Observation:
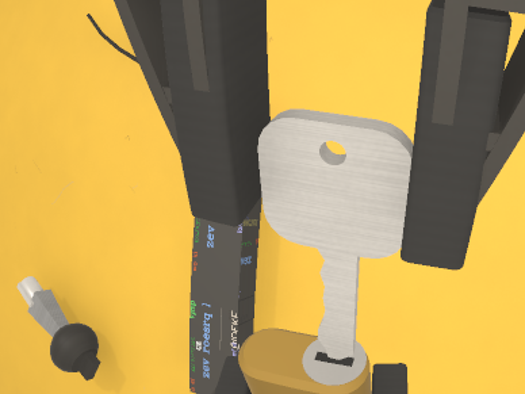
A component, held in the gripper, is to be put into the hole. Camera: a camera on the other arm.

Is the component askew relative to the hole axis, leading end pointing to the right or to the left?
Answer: Left

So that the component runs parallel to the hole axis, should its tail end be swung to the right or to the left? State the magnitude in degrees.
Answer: 5° left

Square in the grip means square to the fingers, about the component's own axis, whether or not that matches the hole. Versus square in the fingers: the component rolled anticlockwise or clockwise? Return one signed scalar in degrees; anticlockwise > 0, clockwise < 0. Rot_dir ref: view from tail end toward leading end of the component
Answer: 0

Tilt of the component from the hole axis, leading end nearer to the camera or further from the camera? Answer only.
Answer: Further

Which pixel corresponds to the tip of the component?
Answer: (335, 354)

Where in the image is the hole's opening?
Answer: (334, 359)

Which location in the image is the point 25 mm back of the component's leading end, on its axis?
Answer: (334, 277)

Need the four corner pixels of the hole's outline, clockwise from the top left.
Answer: (317, 351), (354, 358), (351, 366), (314, 360)

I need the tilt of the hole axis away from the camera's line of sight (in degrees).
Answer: 36

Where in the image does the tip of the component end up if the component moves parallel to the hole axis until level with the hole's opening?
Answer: (336, 362)

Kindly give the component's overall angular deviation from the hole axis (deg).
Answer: 5
